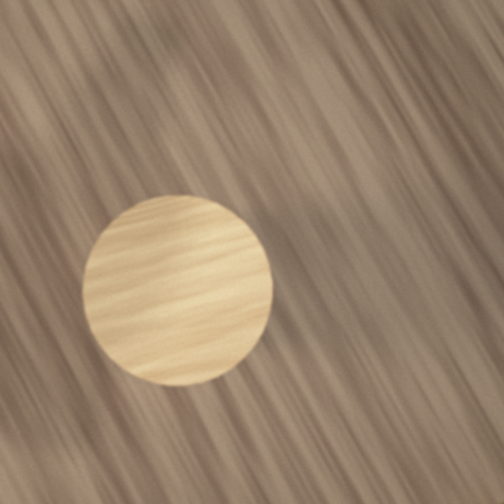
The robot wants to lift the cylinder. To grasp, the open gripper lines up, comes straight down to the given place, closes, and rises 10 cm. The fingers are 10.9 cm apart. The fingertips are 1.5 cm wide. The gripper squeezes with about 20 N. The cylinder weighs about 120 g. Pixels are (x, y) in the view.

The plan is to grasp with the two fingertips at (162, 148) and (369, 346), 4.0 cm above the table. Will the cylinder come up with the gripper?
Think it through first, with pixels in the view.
Way in: clear.
The fingers overlap it by 3.3 cm from their tips.
They only catch its edge, so the first finger pushes it aside.
Answer: No.
